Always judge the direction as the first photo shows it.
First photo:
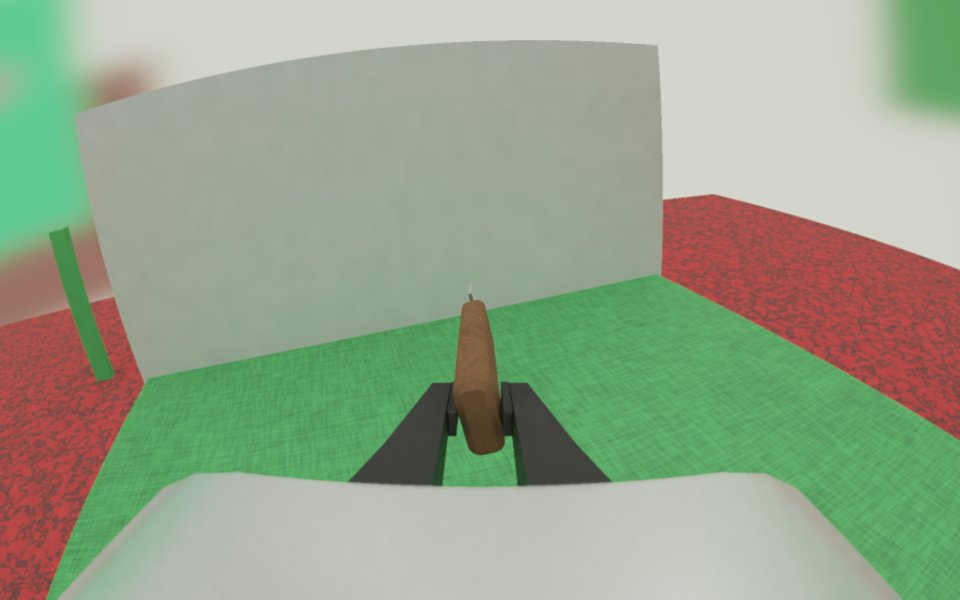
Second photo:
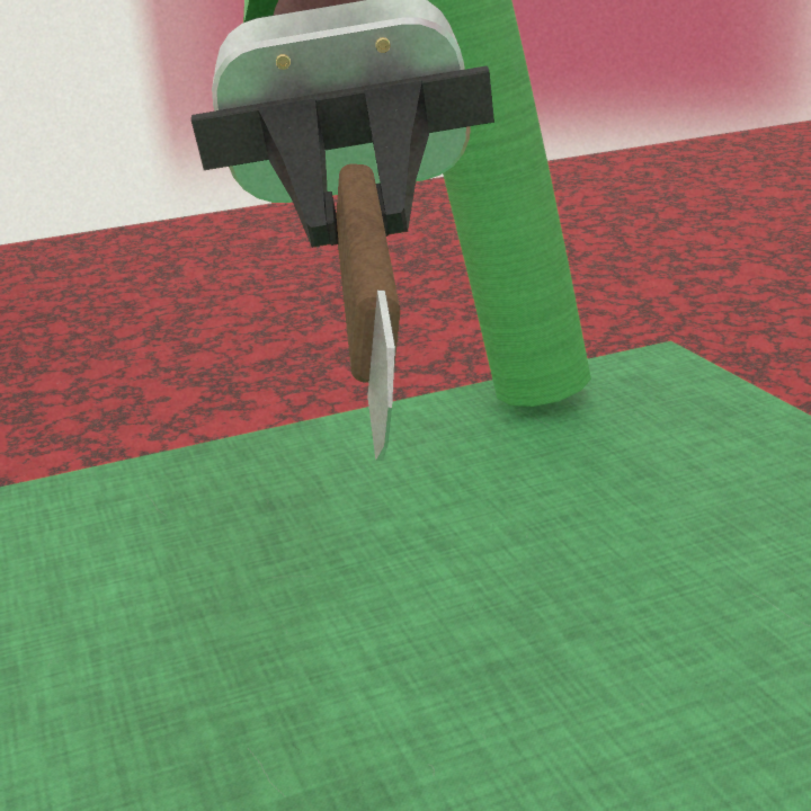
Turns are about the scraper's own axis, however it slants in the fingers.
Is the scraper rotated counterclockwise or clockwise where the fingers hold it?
counterclockwise
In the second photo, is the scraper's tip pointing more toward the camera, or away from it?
toward
